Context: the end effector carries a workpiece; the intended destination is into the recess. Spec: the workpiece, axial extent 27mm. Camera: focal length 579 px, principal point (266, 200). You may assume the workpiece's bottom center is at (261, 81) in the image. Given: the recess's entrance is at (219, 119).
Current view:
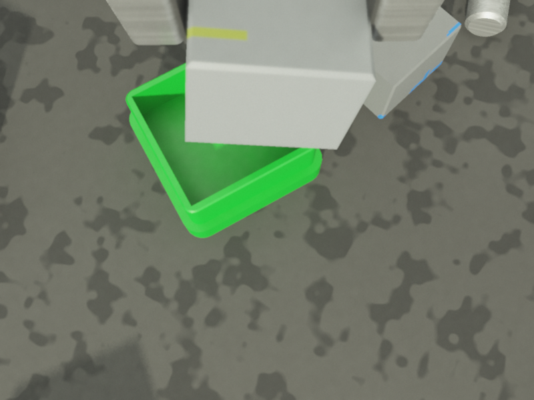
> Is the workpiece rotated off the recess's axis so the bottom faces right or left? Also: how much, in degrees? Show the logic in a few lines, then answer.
Bottom at (261, 81)
20 mm back along its center line: (275, 20)
If it were straight, that would be at (257, 28)
The difference has a component of 19.2 px right
At about 5.73 px/mm, that's 19.2 / 5.73 = 3.4 mm
Its back end leans asin(3.4 / 20) = 10° that way, so its bottom points left
Answer: 10 degrees left
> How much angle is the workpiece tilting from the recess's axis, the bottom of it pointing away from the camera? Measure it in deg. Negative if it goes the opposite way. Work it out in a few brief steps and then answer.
Bottom at (261, 81)
20 mm back along its center line: (275, 20)
If it were straight, that would be at (257, 28)
The difference has a component of 6.6 px away from the camera
At about 5.06 px/mm, that's 6.6 / 5.06 = 1.3 mm
Its back end leans asin(1.3 / 20) = 4° that way, so its bottom points towards the camera
Answer: -4
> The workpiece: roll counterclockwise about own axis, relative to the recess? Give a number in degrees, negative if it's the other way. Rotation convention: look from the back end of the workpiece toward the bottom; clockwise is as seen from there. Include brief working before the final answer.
Across its bottom, its midline runs from (191, 77) to (328, 86)
Matched to the recess, that would run from (199, 107) to (318, 57)
So it's rolled about 29° clockwise
Answer: -29
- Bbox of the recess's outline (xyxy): [131, 38, 310, 206]
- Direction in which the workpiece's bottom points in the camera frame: [-0.13, 0.35, 0.93]
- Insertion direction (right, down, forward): [0.02, 0.27, 0.96]
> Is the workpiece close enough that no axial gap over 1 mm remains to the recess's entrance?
No
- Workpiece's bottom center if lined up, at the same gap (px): (210, 83)
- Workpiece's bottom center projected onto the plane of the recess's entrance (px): (263, 117)
